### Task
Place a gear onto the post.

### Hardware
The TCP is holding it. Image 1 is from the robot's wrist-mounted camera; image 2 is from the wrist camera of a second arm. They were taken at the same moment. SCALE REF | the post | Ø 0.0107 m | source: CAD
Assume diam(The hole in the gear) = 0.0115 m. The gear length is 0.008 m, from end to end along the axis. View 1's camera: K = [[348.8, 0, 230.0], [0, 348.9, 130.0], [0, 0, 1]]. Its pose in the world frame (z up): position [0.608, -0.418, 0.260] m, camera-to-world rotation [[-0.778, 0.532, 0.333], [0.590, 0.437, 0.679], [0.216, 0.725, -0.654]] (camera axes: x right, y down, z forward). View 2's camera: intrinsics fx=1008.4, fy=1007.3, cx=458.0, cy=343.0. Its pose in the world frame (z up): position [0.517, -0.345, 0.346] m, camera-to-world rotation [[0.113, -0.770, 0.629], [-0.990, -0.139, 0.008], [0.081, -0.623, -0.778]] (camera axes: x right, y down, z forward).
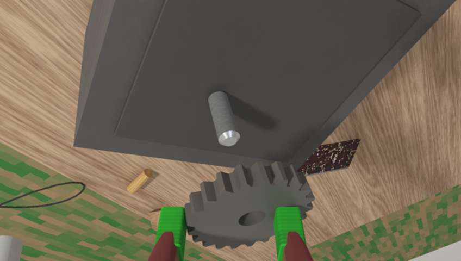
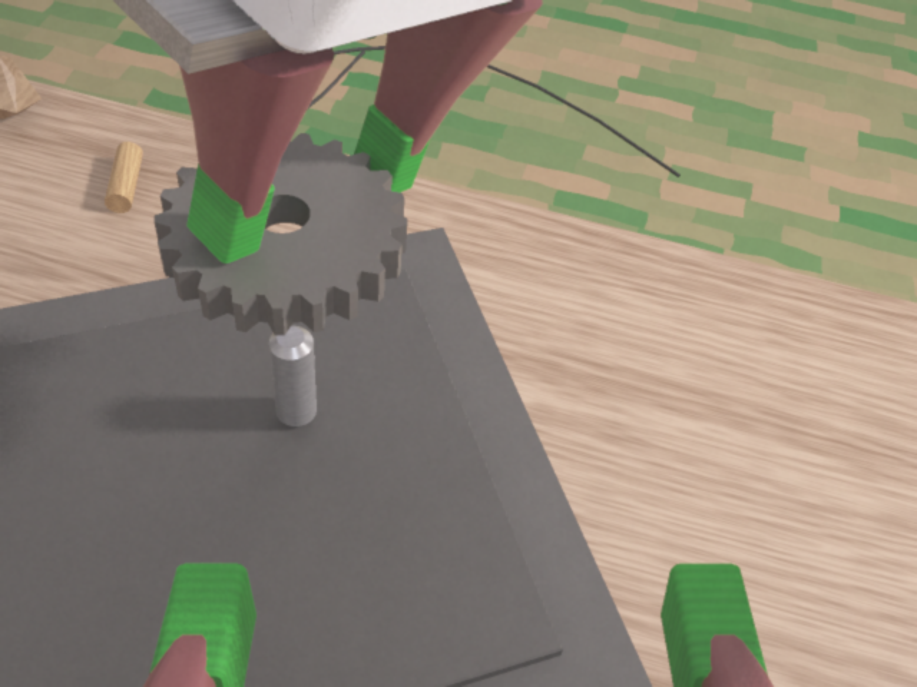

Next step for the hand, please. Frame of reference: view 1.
It's lined up and straight, so push it straight on.
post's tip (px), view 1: [230, 141]
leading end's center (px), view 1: [246, 200]
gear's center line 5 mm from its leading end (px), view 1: [250, 210]
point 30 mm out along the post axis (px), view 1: [245, 194]
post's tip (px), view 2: [290, 337]
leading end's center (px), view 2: [284, 241]
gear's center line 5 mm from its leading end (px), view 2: [283, 225]
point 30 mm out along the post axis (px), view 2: [284, 250]
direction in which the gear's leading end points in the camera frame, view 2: [-0.08, 0.62, 0.78]
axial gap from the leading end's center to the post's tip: 33 mm
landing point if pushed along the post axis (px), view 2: [292, 337]
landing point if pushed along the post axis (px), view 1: [229, 141]
